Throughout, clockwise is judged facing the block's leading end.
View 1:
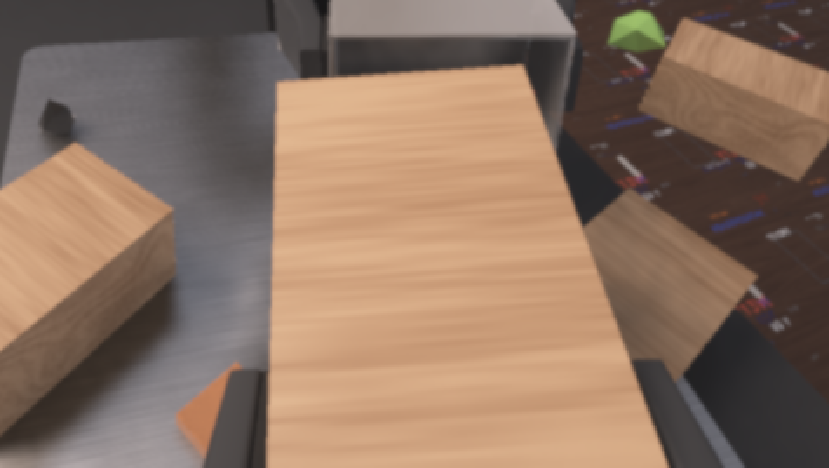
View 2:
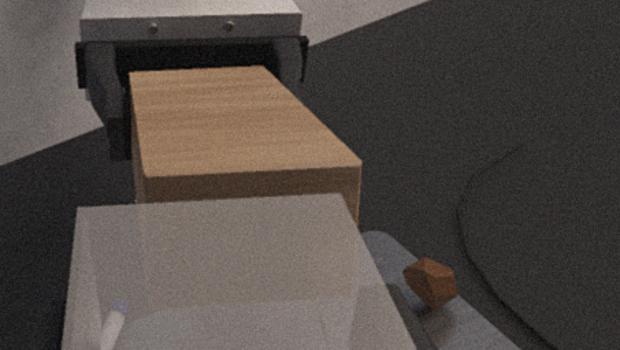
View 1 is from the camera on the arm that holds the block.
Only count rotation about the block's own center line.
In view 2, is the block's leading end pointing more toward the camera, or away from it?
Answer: Toward
